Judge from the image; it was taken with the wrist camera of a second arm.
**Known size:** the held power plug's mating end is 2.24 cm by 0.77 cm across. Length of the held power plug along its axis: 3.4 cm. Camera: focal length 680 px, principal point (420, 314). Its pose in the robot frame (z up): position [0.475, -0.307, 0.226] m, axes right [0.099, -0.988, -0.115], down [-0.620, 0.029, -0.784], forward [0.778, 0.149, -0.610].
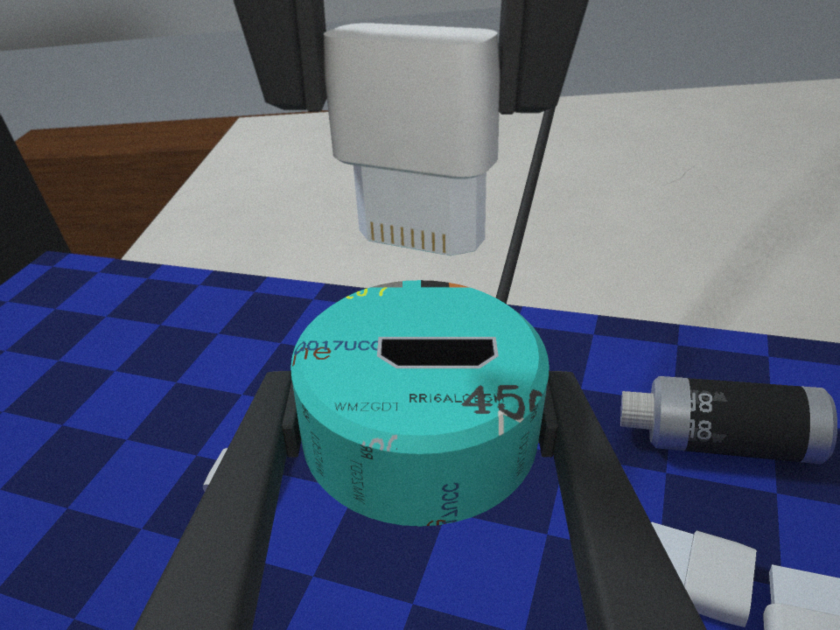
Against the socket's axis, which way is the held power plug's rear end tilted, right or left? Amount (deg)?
2° left

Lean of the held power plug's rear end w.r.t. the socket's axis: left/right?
Left

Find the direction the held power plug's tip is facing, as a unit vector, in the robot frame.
[-0.09, 0.07, -0.99]

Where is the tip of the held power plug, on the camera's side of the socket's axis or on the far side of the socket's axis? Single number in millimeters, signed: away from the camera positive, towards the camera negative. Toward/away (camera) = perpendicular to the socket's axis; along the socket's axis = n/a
-3

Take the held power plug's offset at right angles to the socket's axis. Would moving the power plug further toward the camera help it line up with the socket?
No

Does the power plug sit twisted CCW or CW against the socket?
It sits twisted 24° CW.

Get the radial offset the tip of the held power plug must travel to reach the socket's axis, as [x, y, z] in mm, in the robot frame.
[3.1, -3.7, -0.5]

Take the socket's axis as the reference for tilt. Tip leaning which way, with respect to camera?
Toward the camera.

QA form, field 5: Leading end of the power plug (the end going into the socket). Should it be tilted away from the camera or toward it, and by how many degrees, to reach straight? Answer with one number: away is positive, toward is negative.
4°
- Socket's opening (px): (437, 352)
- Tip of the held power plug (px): (417, 239)
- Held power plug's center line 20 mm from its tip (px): (412, 127)
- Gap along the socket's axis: 28 mm
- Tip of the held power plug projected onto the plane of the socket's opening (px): (417, 361)
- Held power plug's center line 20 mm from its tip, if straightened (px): (417, 130)
